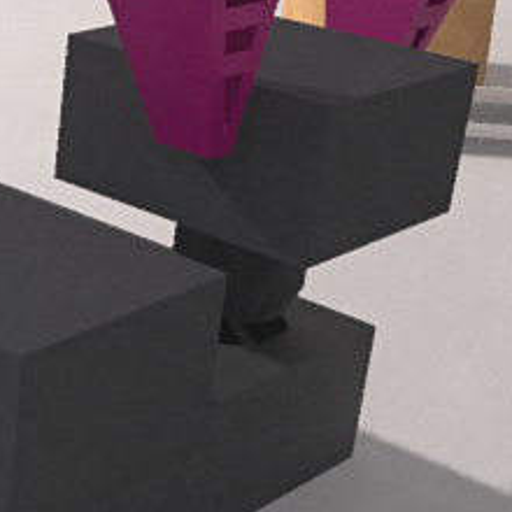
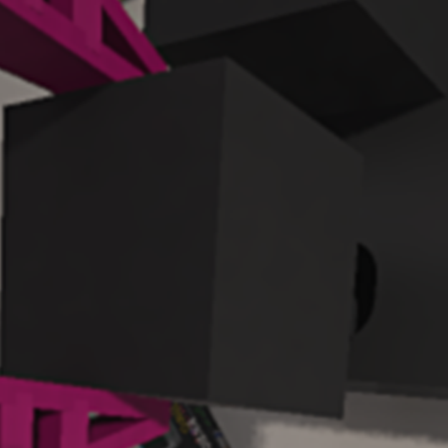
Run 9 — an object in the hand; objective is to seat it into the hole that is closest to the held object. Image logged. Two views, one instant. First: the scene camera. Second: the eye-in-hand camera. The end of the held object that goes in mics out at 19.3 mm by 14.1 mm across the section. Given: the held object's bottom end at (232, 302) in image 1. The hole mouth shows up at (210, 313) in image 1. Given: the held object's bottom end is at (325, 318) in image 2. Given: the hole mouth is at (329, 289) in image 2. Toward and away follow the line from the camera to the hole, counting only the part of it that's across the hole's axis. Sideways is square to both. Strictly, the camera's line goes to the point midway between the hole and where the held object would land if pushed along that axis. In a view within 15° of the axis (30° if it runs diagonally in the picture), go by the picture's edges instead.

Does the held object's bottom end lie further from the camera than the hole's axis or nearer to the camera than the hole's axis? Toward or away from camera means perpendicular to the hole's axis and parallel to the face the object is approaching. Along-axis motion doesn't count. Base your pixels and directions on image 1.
Further
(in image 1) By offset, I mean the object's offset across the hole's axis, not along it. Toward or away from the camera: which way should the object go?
Toward the camera
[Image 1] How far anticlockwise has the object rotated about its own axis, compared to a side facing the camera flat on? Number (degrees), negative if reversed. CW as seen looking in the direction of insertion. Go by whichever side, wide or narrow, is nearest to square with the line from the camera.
-32
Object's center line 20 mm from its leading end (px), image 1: (250, 180)
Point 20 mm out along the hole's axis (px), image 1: (227, 189)
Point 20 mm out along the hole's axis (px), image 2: (236, 251)
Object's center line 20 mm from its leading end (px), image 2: (233, 287)
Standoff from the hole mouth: 0.2 mm
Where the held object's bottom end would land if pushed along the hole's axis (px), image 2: (326, 318)
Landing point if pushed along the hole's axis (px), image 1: (231, 304)
